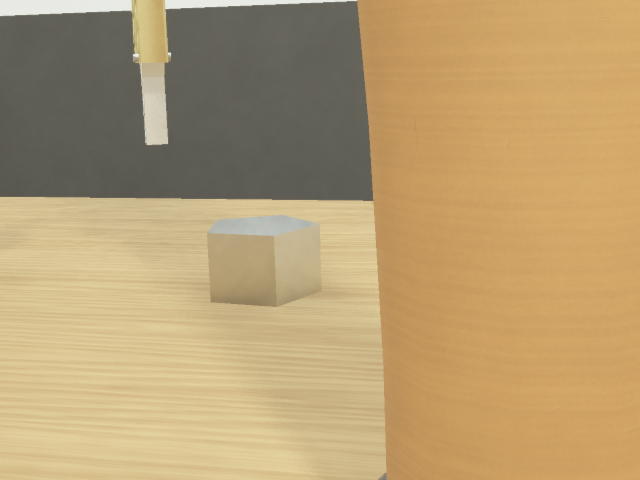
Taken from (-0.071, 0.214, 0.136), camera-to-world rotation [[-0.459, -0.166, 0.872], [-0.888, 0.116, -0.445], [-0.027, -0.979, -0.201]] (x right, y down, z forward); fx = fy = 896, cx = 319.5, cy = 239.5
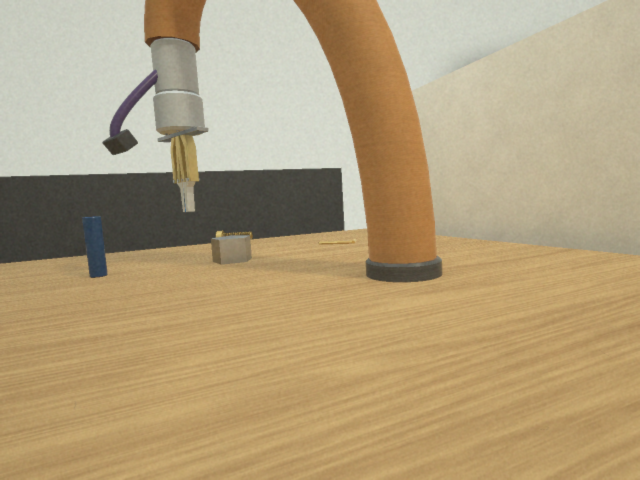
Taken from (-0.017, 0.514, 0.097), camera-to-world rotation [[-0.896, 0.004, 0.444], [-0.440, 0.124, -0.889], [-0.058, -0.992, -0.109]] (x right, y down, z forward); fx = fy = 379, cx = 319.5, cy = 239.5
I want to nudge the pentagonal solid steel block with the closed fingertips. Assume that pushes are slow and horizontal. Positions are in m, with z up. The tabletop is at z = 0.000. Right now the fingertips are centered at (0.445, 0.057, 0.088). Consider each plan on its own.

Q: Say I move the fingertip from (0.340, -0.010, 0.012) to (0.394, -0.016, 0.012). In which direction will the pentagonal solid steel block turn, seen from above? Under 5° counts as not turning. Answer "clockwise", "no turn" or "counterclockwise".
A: counterclockwise

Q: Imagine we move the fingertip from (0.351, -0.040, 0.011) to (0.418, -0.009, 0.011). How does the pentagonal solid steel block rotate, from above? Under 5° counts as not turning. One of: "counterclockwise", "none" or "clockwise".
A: counterclockwise

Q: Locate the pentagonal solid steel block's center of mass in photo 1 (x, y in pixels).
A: (261, 258)
